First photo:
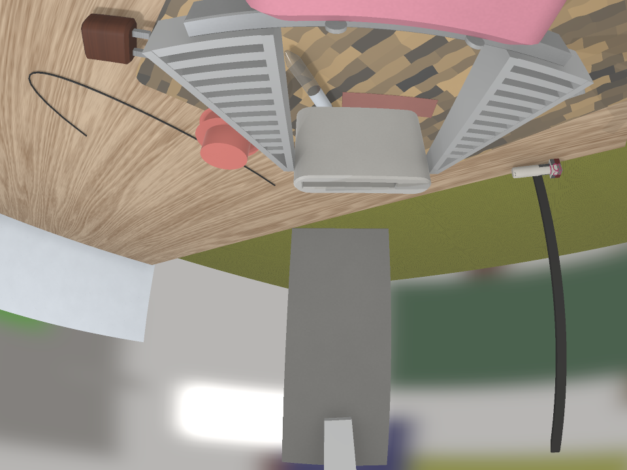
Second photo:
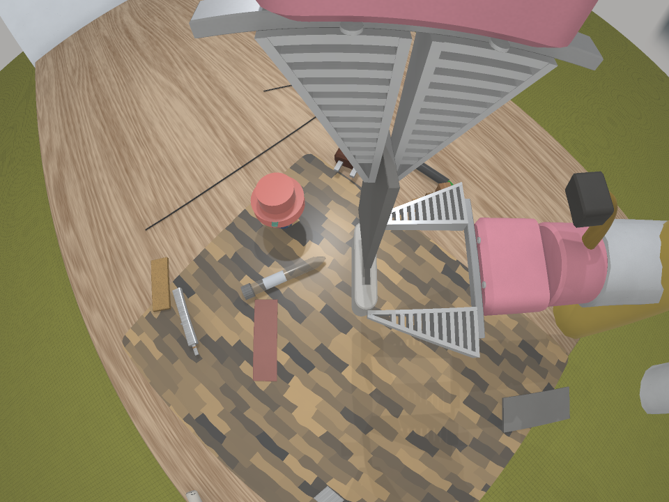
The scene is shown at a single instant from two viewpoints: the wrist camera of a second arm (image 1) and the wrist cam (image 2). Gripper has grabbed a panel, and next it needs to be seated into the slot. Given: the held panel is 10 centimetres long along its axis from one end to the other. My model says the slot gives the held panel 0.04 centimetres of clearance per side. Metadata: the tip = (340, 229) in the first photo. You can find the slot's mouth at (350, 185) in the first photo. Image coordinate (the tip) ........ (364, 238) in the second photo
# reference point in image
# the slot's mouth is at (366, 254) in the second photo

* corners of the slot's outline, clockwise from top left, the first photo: (303, 182), (396, 183), (394, 188), (303, 188)
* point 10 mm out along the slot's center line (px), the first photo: (351, 205)
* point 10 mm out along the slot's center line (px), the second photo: (367, 250)
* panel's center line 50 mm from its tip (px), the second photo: (372, 201)
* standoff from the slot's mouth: 20.4 mm
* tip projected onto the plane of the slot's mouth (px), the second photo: (361, 247)
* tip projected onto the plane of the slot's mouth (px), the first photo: (339, 188)

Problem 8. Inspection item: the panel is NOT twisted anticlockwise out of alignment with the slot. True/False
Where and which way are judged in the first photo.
False

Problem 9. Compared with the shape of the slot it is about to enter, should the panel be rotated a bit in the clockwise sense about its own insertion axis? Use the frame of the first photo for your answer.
Yes

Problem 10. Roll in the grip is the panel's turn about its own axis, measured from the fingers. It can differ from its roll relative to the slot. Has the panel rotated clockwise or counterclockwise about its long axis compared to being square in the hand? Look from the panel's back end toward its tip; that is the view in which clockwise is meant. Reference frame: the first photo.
counterclockwise

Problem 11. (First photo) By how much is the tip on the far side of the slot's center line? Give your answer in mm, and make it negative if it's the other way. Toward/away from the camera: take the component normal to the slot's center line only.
2.5

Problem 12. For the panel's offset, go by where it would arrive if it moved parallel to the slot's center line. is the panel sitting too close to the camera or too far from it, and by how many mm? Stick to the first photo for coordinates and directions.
too far from the camera, 2.5 mm

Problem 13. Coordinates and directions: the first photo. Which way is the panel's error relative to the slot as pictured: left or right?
Left

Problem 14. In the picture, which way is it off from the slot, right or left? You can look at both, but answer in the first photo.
left

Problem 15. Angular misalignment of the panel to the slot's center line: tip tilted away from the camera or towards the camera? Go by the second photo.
towards
